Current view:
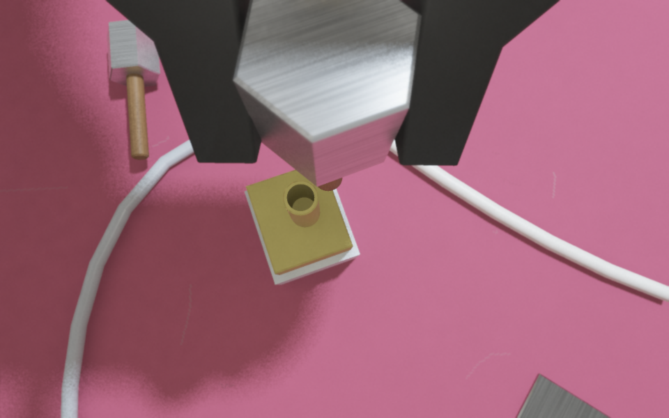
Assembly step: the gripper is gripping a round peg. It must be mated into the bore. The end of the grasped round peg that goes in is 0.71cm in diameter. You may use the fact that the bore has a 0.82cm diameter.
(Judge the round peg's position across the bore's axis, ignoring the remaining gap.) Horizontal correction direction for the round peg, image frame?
left
